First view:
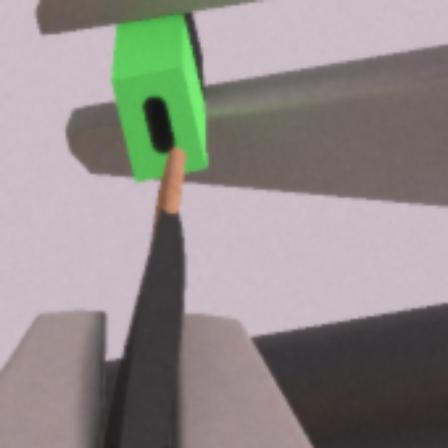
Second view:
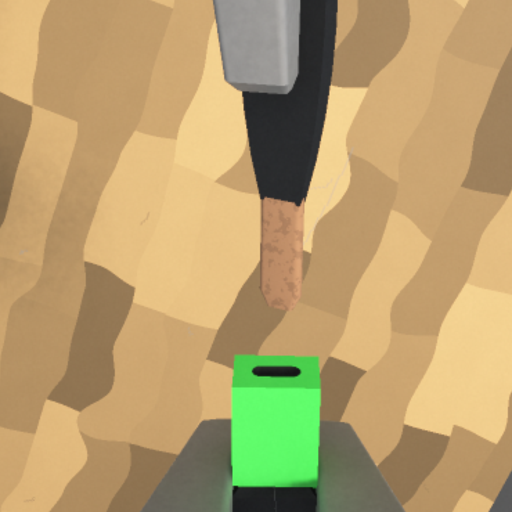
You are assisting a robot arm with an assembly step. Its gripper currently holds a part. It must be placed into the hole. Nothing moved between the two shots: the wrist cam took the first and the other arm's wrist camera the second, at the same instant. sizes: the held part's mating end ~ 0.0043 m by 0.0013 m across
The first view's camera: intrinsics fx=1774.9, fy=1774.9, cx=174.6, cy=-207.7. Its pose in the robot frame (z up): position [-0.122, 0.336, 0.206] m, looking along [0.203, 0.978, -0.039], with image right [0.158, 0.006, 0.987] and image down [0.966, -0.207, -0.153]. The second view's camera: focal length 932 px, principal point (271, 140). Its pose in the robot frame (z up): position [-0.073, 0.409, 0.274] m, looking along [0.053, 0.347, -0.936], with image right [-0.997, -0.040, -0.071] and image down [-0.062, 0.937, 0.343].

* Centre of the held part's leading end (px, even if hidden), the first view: (173, 164)
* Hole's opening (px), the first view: (159, 125)
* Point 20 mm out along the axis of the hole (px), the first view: (155, 252)
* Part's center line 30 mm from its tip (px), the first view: (140, 404)
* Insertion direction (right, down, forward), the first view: [0.00, -0.23, 0.97]
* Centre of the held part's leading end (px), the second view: (280, 306)
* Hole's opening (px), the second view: (276, 371)
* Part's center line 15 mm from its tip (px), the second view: (283, 157)
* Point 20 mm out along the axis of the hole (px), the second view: (279, 186)
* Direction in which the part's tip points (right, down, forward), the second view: [-0.02, 0.96, 0.29]
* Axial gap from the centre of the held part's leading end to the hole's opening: 8.0 mm
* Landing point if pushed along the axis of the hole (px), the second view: (278, 378)
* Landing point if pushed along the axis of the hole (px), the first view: (173, 118)
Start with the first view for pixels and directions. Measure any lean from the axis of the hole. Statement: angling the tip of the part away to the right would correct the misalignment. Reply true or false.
false
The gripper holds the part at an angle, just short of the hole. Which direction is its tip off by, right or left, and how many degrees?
Right, 3 degrees
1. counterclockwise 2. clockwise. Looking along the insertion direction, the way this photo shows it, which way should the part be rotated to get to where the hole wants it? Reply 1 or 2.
1
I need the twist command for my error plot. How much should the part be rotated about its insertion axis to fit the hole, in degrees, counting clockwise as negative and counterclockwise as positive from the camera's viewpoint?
26°
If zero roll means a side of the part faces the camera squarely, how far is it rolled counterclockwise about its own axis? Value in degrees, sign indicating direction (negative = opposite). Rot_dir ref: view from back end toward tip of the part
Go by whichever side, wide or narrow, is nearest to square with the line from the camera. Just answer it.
-6
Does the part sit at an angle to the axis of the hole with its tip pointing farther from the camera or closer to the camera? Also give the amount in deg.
0 degrees
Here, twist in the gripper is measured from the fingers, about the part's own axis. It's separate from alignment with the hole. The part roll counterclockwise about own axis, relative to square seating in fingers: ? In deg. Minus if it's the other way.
-12
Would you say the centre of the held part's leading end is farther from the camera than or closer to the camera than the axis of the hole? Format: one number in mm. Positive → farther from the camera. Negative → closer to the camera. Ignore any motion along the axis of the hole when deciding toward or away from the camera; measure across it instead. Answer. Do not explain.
-0.5
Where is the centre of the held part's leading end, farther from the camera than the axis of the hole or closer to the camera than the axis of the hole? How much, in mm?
Closer, 0.5 mm
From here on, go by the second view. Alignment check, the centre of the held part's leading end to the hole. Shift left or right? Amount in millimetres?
Left, 0.3 mm
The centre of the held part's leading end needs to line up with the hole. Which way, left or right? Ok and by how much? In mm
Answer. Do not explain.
Left, 0.3 mm
